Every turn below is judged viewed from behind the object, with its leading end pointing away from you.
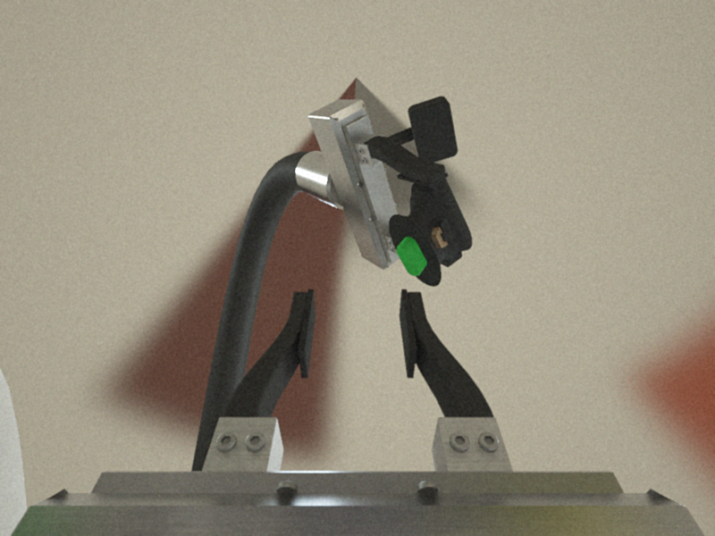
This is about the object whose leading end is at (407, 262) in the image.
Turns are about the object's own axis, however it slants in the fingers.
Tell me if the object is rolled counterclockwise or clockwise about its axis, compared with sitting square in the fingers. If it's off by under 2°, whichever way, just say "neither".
Clockwise
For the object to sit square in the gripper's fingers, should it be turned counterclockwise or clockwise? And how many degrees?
Counterclockwise, 14.3°
